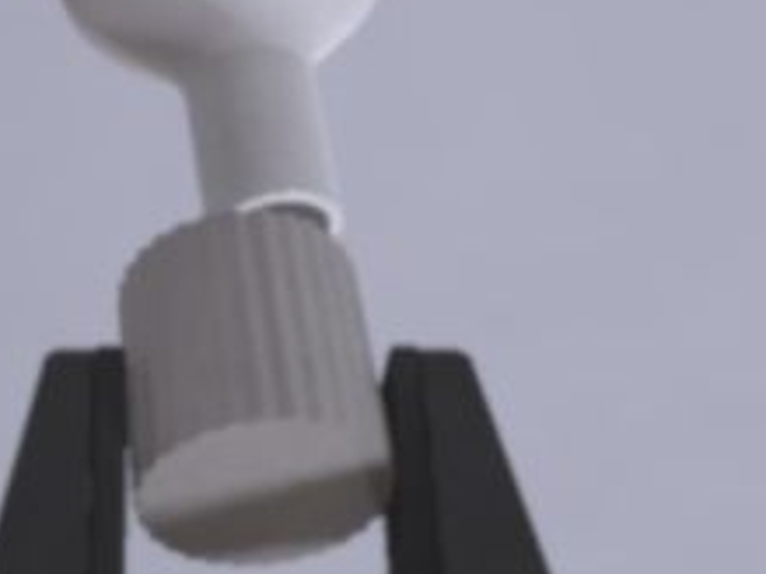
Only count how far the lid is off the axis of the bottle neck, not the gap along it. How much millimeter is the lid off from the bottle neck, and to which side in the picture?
4.1 mm to the left

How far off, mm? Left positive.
4.1 mm

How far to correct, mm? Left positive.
-4.1 mm

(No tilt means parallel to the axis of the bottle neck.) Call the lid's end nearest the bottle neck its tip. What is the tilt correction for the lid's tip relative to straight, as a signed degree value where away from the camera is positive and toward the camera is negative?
-11°

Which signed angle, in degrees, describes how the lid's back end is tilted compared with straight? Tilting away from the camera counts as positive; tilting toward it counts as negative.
-11°

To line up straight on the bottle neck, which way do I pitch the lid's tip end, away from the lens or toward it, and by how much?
Toward the lens, 11°

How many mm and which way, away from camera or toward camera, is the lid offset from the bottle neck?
11.3 mm toward the camera.

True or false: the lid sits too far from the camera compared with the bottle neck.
False
